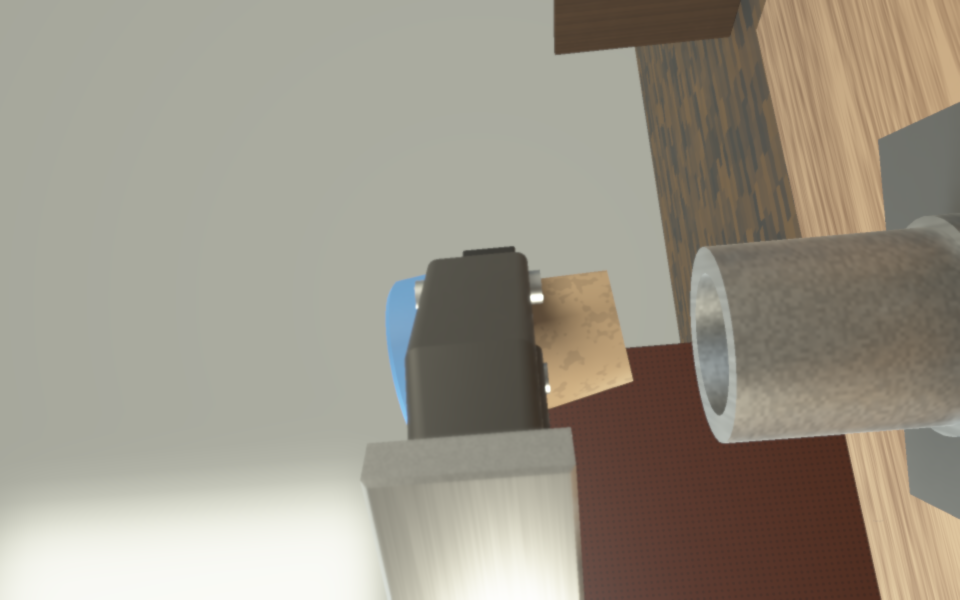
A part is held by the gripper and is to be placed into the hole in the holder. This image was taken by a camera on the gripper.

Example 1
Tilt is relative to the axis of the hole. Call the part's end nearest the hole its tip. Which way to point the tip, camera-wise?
Away from the camera.
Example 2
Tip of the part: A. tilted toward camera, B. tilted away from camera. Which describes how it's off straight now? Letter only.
A
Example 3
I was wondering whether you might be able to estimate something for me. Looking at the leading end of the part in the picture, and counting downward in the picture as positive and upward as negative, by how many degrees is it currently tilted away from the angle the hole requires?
-8°
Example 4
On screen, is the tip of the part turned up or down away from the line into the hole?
up
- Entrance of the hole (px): (711, 344)
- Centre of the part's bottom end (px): (619, 325)
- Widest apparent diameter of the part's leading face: 113 px
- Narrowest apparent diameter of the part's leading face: 2 px
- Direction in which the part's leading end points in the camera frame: [0.96, -0.23, -0.15]
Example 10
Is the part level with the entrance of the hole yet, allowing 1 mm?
No
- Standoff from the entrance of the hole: 16.4 mm
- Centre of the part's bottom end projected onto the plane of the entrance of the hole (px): (707, 317)
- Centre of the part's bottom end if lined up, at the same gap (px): (622, 351)
